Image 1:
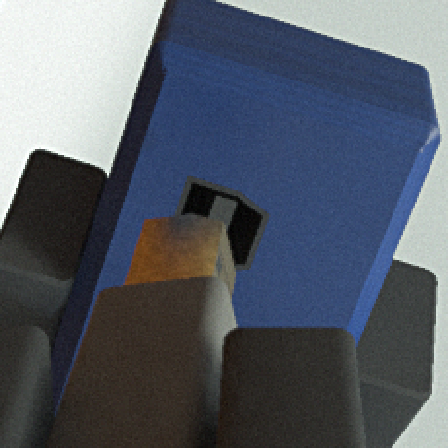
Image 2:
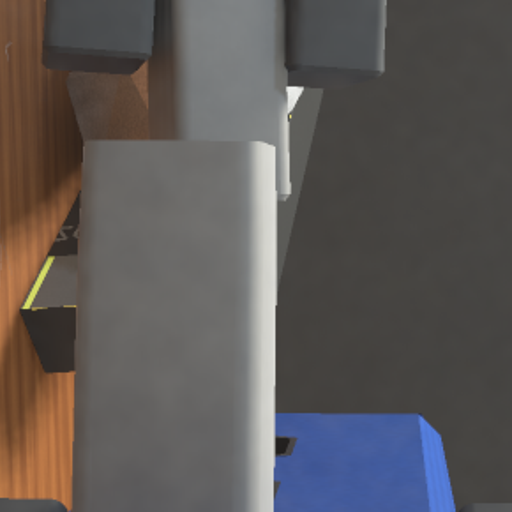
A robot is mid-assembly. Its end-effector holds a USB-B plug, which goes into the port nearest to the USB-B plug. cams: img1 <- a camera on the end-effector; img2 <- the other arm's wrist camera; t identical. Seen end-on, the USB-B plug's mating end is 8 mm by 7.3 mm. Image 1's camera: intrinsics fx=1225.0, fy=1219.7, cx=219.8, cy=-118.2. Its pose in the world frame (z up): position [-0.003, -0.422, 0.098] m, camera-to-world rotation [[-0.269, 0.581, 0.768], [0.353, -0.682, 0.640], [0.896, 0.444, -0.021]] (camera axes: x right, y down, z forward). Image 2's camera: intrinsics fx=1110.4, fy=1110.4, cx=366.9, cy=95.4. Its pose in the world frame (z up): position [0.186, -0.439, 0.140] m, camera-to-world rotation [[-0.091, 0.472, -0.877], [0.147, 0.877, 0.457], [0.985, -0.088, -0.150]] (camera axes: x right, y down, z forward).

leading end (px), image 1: (192, 251)
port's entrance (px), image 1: (217, 228)
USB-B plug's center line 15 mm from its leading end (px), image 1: (167, 353)
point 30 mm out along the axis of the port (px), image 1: (186, 440)
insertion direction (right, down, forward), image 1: [0.08, -0.29, 0.95]
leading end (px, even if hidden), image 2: (222, 330)
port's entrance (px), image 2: (244, 446)
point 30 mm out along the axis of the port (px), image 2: (248, 116)
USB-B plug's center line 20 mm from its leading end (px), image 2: (217, 119)
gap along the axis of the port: 10 mm
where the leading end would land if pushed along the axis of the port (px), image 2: (220, 437)
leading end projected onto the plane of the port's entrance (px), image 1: (201, 194)
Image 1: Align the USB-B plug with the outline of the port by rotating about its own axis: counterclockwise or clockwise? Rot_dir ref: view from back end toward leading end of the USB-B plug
clockwise
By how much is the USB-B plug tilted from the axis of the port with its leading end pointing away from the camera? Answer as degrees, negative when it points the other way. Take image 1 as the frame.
0
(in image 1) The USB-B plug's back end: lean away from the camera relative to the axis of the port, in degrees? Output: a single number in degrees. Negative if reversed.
0
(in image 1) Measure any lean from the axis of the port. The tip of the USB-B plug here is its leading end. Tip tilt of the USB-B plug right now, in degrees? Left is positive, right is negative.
-2°
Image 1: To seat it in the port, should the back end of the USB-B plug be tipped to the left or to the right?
right
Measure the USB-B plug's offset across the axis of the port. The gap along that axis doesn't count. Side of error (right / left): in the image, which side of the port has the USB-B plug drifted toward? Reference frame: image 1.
Left
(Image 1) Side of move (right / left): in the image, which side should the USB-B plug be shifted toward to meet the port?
Right
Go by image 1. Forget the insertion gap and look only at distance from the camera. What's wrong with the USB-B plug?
Too close to the camera.
